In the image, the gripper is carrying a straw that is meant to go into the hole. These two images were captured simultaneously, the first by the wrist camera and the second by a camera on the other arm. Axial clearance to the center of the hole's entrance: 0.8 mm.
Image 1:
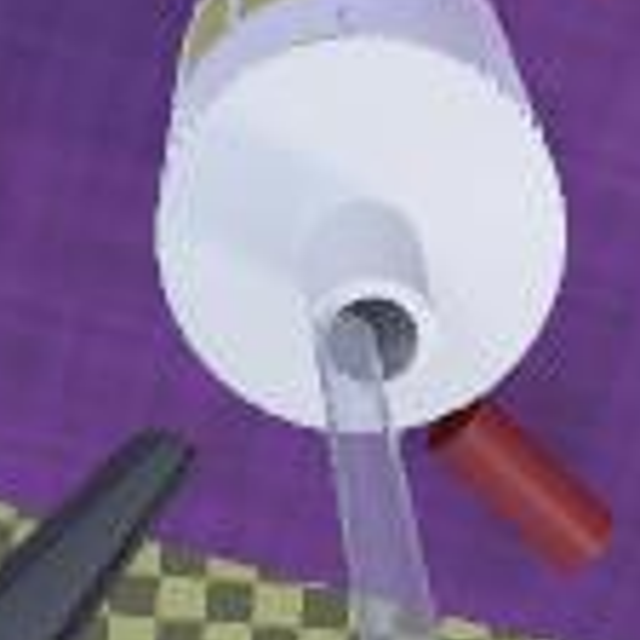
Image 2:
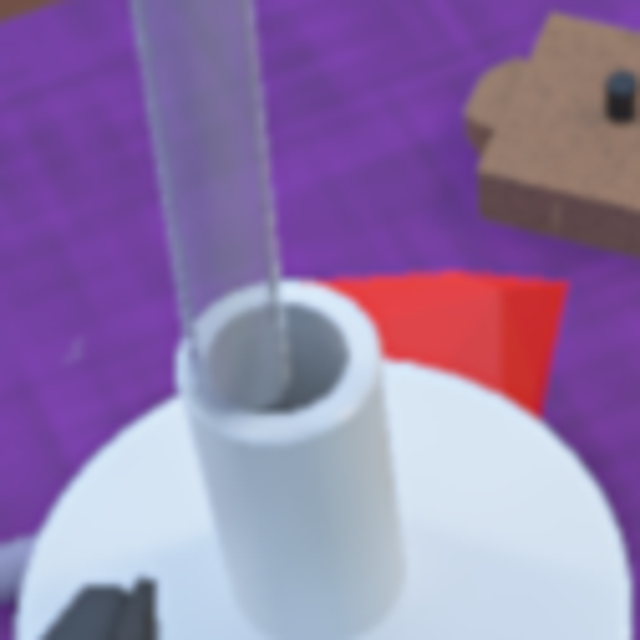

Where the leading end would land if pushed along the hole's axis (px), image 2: (241, 382)
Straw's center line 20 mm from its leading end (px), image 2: (217, 195)
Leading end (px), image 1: (344, 341)
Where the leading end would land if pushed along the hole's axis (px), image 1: (344, 339)
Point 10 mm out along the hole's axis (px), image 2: (262, 273)
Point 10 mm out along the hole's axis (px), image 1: (376, 371)
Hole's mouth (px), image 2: (277, 357)
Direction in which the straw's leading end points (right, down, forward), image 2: [-0.02, 0.52, 0.86]
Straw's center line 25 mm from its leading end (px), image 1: (360, 428)
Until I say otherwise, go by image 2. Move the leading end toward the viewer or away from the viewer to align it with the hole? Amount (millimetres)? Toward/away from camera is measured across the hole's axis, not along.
Away, 2 mm
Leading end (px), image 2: (240, 375)
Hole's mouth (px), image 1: (373, 340)
